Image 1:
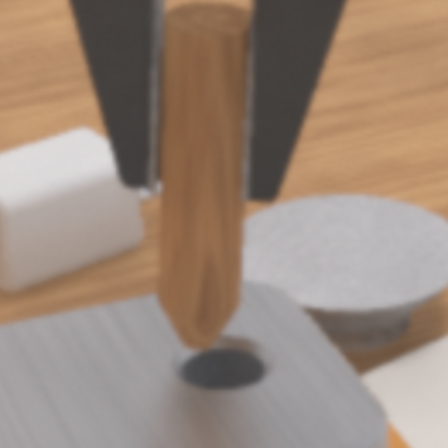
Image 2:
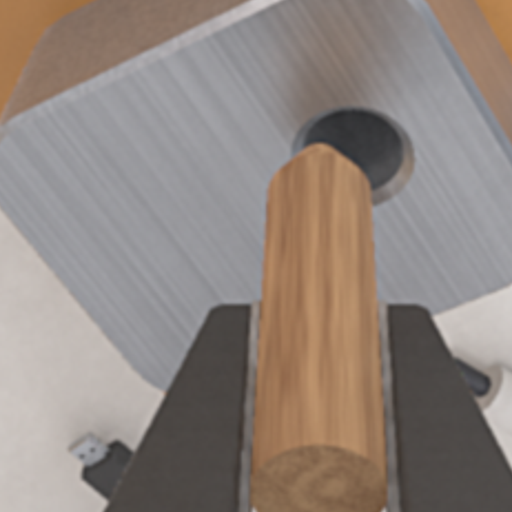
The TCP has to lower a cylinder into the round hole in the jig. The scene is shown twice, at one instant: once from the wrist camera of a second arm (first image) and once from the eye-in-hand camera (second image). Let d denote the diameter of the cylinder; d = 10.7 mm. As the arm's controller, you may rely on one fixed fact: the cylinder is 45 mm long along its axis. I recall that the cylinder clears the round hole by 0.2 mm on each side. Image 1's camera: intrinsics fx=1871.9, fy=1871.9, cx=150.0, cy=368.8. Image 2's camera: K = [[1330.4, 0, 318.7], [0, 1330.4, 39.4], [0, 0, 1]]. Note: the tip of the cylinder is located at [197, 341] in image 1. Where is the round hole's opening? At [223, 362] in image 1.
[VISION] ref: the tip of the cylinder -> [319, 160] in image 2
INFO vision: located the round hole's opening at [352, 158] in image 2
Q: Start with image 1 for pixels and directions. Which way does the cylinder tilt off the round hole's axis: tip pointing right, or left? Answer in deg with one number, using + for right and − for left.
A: -3

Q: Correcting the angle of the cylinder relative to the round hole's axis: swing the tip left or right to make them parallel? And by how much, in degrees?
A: 3° right

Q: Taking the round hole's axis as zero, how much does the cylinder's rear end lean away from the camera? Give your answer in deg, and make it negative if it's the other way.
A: -1

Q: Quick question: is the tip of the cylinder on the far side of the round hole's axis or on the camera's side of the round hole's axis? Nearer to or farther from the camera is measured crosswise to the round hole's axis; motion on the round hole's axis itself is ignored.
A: Far side

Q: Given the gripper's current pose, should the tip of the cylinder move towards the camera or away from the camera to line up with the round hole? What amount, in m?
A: 0.002 m towards
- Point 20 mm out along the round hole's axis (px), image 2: [345, 277]
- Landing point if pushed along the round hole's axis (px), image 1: [198, 356]
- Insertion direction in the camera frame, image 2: [0.06, -0.49, 0.87]
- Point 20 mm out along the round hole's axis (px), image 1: [220, 226]
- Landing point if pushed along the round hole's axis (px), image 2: [320, 149]
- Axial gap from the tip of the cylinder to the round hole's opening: 0.002 m
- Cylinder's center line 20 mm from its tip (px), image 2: [319, 283]
